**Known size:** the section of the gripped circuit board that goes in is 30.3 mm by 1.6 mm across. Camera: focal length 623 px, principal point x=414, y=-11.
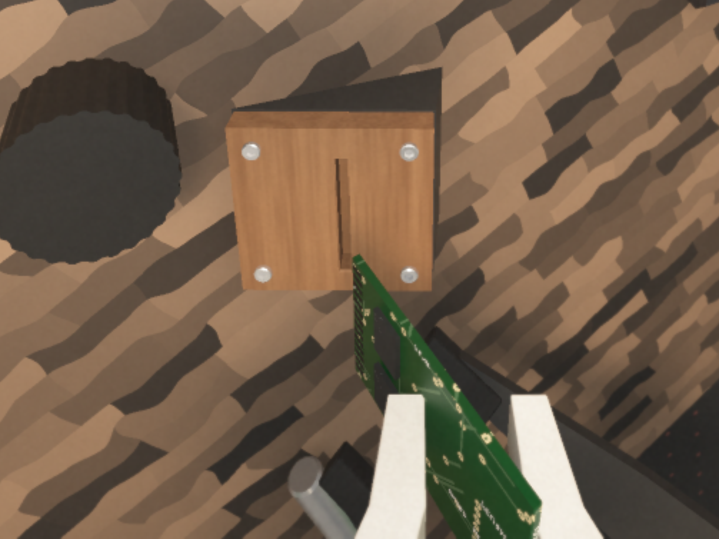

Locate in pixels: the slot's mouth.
x=343, y=217
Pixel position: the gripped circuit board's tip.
x=356, y=313
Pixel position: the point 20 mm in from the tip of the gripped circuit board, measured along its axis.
x=411, y=395
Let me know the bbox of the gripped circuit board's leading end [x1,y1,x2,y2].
[351, 253, 361, 368]
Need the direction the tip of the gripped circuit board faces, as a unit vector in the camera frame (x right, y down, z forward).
[-0.55, -0.32, 0.77]
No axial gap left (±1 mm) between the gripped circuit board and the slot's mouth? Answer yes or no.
no
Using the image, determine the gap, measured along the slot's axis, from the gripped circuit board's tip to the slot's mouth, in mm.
23
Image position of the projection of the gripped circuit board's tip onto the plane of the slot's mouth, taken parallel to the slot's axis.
x=365, y=232
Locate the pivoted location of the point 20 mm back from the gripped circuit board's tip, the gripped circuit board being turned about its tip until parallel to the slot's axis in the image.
x=346, y=409
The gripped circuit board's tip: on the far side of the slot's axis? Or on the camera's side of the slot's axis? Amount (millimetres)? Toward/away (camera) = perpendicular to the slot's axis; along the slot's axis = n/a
4 mm to the far side
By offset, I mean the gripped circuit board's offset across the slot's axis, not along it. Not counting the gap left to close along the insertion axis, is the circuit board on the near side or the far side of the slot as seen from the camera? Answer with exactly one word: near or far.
far
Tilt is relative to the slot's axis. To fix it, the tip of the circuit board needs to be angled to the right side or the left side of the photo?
It needs to be angled to the right side.
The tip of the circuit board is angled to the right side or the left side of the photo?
It is angled to the left side.
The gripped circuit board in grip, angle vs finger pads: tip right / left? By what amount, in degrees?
33° left
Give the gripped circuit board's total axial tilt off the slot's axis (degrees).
34
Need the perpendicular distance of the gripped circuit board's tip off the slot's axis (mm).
7
